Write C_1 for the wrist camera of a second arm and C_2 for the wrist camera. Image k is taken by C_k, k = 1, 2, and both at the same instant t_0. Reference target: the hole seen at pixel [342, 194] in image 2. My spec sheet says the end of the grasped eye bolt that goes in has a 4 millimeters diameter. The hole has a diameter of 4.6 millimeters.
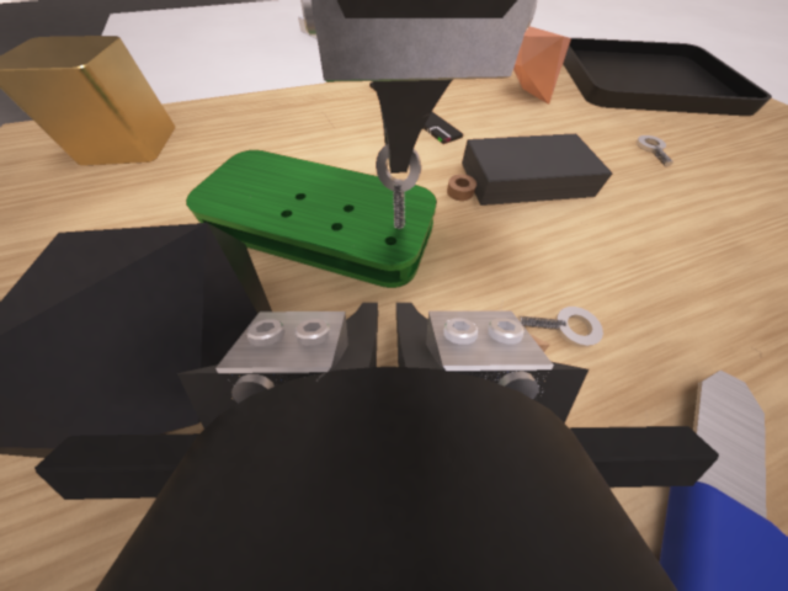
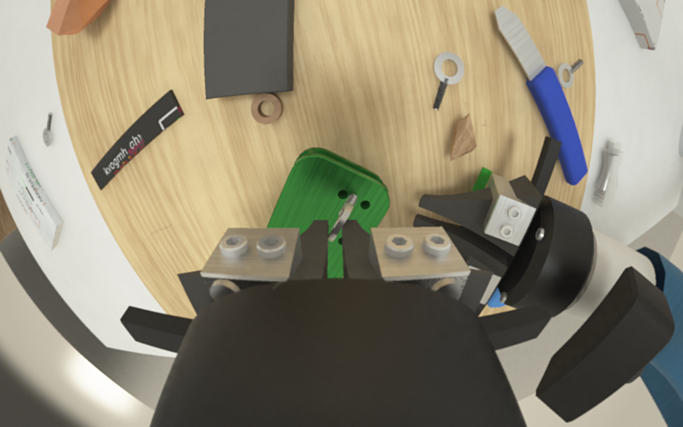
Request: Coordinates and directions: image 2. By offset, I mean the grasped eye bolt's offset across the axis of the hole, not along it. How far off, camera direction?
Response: 1.5 mm too far from the camera.

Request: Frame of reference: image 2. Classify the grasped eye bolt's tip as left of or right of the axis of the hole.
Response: Right

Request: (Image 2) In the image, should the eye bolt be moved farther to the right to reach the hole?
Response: No

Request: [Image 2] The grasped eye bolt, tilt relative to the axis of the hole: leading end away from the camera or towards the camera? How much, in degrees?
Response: 2° away

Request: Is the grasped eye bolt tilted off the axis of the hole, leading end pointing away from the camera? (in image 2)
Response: Yes

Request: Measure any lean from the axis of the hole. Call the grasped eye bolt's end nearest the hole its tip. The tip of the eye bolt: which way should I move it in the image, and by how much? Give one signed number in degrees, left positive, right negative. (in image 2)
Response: 16°
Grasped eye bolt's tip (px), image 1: [399, 226]
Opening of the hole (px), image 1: [399, 221]
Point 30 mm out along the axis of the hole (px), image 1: [403, 145]
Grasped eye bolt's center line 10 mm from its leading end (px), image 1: [398, 200]
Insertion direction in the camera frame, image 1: [-0.02, 0.54, 0.84]
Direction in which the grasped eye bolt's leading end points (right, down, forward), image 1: [0.03, 0.75, 0.66]
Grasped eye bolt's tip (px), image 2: [352, 197]
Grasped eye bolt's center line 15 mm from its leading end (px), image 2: [344, 214]
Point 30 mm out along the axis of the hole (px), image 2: [345, 231]
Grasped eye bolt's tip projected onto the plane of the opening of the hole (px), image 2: [352, 196]
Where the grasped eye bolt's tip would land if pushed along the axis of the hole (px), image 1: [399, 229]
